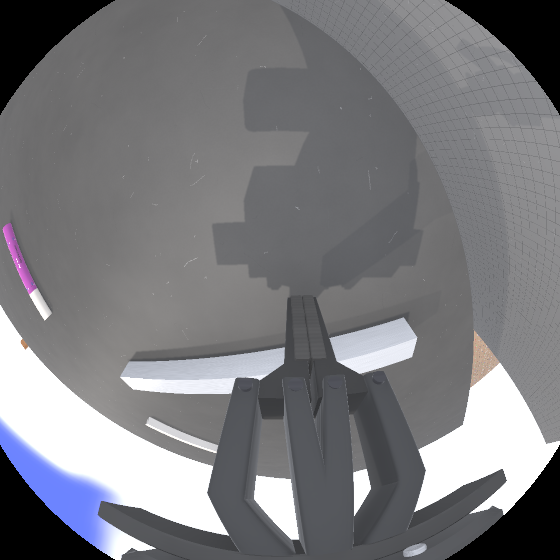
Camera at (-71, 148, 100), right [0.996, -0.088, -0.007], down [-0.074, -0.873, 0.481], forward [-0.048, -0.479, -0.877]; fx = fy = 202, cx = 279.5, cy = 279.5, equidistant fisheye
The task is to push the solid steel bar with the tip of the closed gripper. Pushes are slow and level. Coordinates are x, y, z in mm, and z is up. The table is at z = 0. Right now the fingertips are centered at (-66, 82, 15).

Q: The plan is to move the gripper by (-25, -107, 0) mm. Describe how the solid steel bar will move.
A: It slides, and turns clockwise by about 30° (seen from above).

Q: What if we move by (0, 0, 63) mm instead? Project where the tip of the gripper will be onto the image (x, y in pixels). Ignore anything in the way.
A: (314, 431)

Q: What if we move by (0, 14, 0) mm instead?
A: (300, 288)
